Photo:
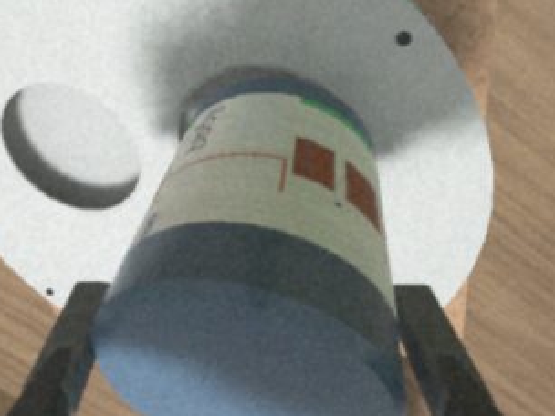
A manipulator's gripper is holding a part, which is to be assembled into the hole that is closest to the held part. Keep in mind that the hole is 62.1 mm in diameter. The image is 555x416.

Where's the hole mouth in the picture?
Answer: (260, 150)

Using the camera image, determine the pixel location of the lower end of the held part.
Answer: (277, 156)

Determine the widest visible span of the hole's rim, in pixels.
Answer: 178 px

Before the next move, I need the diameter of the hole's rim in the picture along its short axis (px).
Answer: 145 px

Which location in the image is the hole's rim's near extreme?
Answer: (277, 71)

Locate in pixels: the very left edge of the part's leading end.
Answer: (194, 137)

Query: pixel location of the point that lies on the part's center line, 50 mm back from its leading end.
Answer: (253, 291)

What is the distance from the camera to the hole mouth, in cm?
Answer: 15.5 cm

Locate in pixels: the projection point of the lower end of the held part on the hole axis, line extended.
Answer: (256, 166)

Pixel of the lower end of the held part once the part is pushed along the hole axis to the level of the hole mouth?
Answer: (280, 140)

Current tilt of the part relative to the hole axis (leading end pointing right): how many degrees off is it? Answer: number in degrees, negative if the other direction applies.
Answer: -1

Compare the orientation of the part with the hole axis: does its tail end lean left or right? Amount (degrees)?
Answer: right, 1 deg

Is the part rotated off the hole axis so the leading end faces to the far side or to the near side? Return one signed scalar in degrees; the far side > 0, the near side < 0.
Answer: -3

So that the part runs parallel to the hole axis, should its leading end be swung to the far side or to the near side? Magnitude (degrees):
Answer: far side, 3 deg

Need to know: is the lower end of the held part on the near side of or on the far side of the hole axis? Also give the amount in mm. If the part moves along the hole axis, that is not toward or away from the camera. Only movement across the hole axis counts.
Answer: near side, 5.7 mm

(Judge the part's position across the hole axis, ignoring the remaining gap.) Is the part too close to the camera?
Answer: Yes.

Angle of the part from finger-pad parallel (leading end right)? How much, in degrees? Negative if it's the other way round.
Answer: +10
